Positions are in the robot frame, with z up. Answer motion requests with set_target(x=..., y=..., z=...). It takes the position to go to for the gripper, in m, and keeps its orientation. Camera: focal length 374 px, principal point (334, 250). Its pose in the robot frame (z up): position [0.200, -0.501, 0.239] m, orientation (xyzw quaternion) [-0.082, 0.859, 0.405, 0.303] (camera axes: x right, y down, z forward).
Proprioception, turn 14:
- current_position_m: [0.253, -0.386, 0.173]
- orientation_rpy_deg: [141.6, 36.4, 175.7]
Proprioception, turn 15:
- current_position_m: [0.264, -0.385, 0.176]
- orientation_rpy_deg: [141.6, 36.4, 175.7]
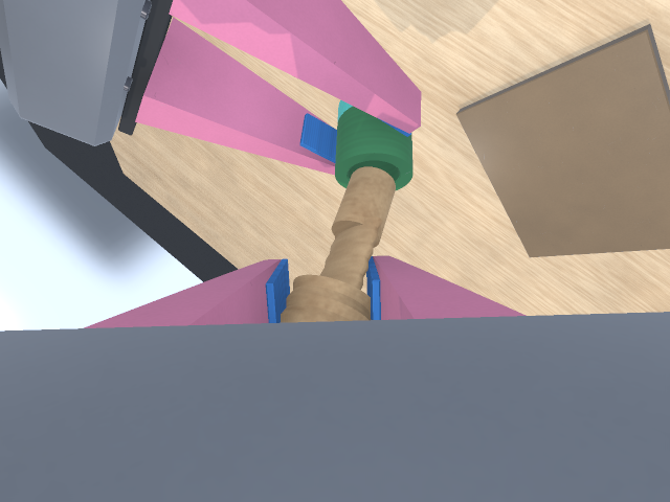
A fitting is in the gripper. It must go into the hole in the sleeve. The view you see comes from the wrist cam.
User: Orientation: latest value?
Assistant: [141.6, 36.4, 175.7]
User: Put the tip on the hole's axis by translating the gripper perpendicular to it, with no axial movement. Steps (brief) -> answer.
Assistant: Now at [0.264, -0.385, 0.176]
Move by [0.001, 0.003, -0.001]
x: 0.264 + 0.001 = 0.265
y: -0.385 + 0.003 = -0.382
z: 0.176 - 0.001 = 0.175
=> set_target(x=0.265, y=-0.382, z=0.175)
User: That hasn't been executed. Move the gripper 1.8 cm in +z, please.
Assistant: set_target(x=0.264, y=-0.385, z=0.194)
